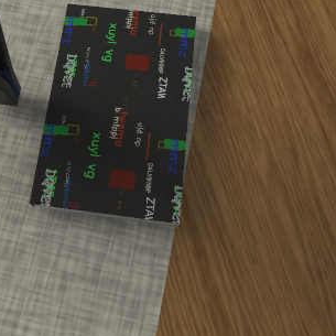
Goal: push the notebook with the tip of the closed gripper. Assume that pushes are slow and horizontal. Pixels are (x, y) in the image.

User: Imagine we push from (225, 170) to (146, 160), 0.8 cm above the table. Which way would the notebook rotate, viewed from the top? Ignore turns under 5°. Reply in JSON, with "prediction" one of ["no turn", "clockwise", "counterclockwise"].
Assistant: {"prediction": "clockwise"}
